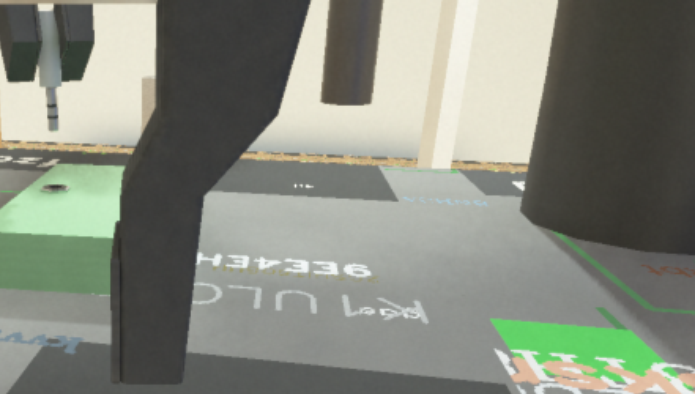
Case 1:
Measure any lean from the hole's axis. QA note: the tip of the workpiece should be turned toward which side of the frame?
Left
